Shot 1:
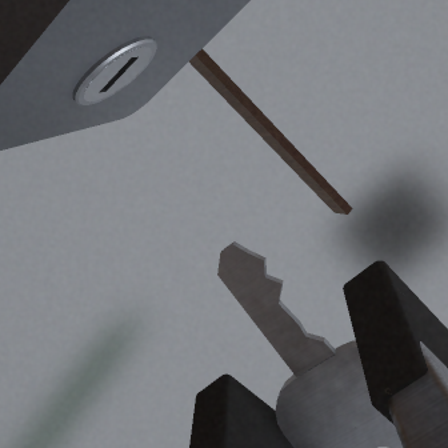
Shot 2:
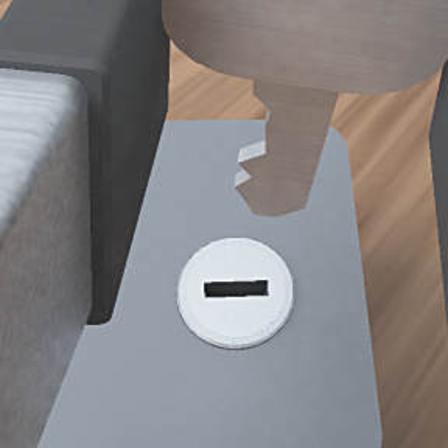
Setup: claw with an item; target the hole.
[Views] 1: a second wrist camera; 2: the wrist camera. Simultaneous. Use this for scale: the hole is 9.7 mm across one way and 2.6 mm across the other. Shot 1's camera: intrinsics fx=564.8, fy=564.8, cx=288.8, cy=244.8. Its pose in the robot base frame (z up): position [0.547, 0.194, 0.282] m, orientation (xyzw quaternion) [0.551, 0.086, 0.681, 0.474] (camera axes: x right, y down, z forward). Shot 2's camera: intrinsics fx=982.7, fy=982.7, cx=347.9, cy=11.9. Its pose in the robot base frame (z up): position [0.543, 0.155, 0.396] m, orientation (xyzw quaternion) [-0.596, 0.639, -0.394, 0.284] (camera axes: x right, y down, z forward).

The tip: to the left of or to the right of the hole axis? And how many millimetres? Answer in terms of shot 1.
left, 4 mm

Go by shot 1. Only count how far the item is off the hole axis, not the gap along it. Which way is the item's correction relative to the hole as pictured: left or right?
Right

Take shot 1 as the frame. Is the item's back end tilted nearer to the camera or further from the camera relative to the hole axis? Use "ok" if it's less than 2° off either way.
ok

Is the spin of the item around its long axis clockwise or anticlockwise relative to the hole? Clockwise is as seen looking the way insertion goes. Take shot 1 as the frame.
clockwise

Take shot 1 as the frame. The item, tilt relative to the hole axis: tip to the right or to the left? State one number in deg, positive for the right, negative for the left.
1.7

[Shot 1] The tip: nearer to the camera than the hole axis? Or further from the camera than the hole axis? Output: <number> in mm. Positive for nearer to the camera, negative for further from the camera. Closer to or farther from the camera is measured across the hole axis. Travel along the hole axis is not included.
5

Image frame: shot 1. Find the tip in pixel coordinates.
(227, 246)

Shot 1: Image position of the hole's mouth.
(118, 74)

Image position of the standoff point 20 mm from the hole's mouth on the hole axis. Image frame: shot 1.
(189, 163)

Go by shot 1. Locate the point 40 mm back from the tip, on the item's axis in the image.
(357, 416)

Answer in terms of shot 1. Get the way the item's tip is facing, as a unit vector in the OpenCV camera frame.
[-0.59, -0.80, -0.13]

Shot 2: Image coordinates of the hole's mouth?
(236, 289)

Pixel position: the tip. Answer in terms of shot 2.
(265, 209)

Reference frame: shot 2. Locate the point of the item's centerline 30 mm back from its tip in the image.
(301, 56)

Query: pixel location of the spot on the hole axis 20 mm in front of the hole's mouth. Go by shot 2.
(245, 225)

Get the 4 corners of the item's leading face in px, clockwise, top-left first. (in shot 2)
(255, 201), (277, 204), (275, 217), (253, 214)

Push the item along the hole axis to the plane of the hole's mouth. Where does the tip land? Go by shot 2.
(245, 330)

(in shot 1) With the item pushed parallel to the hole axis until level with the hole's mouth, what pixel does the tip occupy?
(93, 81)
